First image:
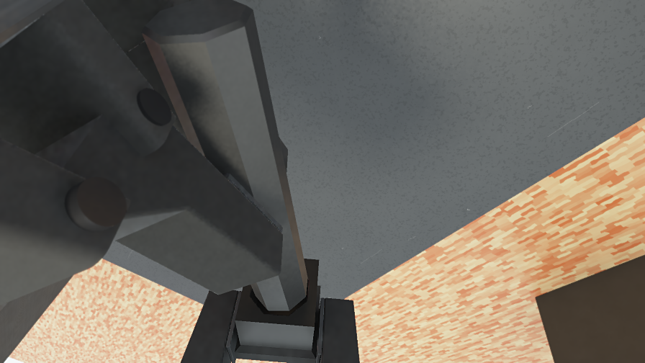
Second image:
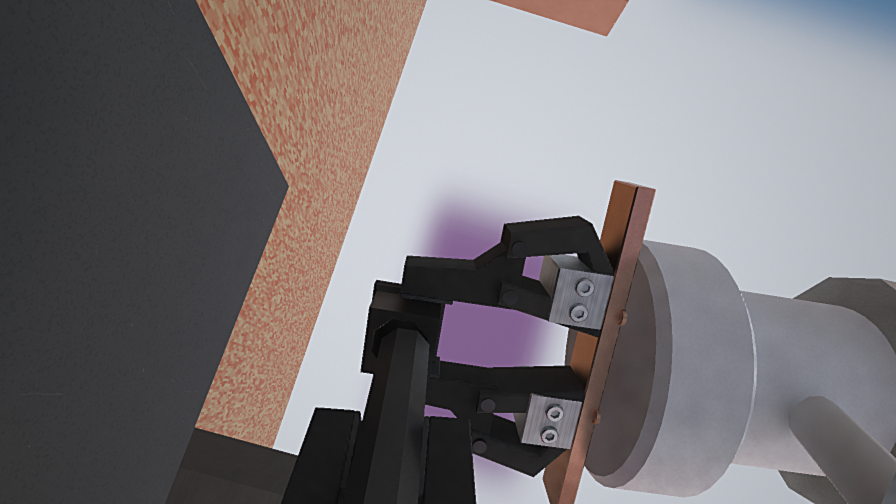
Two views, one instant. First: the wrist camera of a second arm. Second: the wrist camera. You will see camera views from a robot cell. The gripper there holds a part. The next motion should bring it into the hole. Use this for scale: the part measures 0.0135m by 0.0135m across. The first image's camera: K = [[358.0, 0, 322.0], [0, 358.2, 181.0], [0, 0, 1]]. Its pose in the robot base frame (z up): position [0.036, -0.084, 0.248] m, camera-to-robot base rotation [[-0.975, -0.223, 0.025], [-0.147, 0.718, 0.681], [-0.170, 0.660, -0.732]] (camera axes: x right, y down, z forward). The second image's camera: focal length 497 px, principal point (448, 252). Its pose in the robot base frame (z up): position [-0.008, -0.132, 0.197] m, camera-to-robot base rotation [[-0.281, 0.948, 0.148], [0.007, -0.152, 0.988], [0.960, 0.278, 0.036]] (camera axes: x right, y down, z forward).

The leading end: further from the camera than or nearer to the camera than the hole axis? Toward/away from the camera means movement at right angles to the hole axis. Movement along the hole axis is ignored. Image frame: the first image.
nearer

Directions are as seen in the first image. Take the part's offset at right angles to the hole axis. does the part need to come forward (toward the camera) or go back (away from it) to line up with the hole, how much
back, 1.8 mm

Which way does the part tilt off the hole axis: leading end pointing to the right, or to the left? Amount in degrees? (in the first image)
right, 8°
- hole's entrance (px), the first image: (280, 287)
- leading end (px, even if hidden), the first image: (282, 287)
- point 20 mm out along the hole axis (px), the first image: (279, 244)
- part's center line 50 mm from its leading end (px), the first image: (237, 143)
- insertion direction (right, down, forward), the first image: [-0.07, 0.72, 0.69]
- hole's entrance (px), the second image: (399, 345)
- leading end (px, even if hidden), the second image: (404, 348)
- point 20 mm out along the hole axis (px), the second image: (390, 378)
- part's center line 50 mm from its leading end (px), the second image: (382, 491)
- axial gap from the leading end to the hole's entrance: 3.1 mm
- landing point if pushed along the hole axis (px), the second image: (405, 344)
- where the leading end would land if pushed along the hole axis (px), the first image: (282, 293)
